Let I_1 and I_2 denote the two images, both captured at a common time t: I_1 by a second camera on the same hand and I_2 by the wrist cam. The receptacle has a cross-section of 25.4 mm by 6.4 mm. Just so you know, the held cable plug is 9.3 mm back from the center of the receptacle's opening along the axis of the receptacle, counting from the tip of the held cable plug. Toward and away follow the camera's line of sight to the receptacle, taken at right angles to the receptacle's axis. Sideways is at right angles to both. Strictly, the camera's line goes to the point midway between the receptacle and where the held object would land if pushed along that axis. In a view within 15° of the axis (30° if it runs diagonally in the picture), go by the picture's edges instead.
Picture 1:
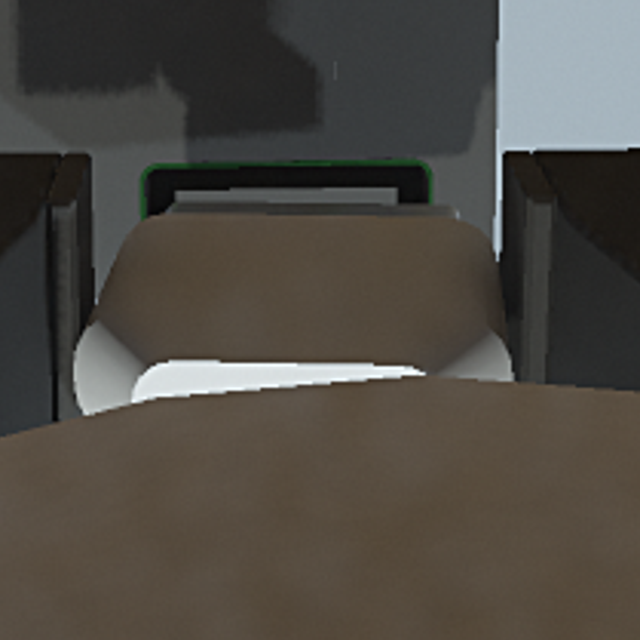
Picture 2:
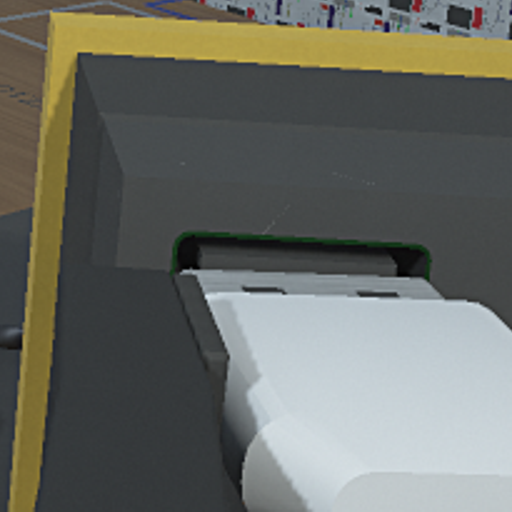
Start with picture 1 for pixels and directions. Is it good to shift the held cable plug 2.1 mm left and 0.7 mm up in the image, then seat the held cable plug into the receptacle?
Not yet. Tilt the held cable plug's tail end 4° right and 2° up in the image, pivoting on its leading end. Then make that move, and slide it straight in.
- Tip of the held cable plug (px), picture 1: (313, 235)
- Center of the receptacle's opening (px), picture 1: (286, 200)
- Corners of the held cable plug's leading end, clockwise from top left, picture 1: (167, 200), (460, 204), (458, 270), (168, 265)
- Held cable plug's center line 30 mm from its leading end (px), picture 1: (294, 358)
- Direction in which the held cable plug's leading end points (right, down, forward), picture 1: [0.08, -0.32, 0.94]
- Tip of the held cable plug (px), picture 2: (301, 301)
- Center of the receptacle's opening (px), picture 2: (300, 270)
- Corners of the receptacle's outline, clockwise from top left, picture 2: (178, 234), (428, 248), (420, 307), (172, 293)
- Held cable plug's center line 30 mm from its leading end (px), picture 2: (418, 451)
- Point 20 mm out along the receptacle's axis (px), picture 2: (351, 362)
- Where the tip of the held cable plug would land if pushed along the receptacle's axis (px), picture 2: (280, 262)
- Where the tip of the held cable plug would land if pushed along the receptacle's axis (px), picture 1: (310, 208)
